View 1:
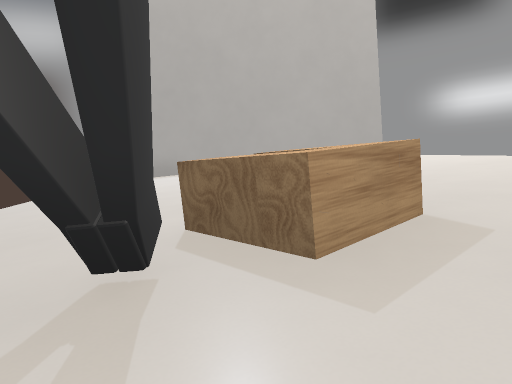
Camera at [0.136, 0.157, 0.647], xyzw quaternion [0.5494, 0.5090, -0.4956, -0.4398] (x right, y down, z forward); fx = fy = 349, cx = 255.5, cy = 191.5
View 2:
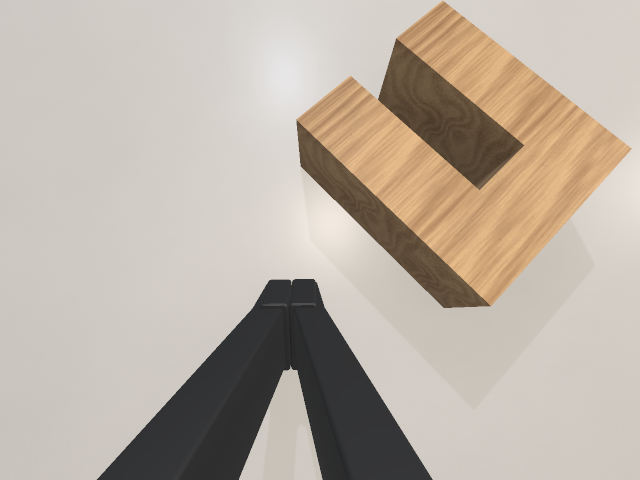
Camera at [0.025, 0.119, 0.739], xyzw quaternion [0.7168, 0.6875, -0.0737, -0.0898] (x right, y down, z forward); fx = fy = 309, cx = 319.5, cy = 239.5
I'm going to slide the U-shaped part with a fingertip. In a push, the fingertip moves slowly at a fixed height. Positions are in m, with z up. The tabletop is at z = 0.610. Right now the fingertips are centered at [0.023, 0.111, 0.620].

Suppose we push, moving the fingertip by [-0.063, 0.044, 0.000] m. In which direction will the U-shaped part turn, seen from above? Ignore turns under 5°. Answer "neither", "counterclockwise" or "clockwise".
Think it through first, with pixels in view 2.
The push goes from [292, 308] to [393, 152].
In view 2, it goes mostly up.
The center of mass is at [450, 165]. Projected to the push's height, it's at [442, 173].
The push's line passes left of the center of mass.
Pushing up, left of the center of mass, turns it clockwise.
Answer: clockwise

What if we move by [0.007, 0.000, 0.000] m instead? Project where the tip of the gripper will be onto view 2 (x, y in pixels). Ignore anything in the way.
[293, 328]
